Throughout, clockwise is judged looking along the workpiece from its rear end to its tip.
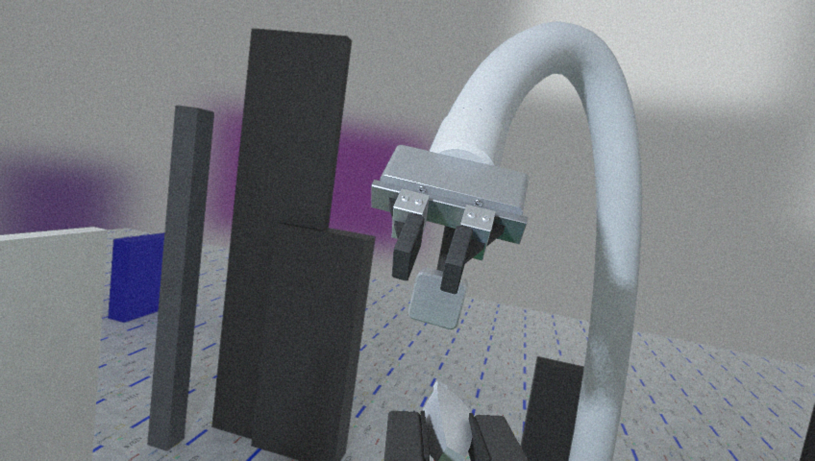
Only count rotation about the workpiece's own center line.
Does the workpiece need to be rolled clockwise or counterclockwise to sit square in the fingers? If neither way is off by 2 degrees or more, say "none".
counterclockwise
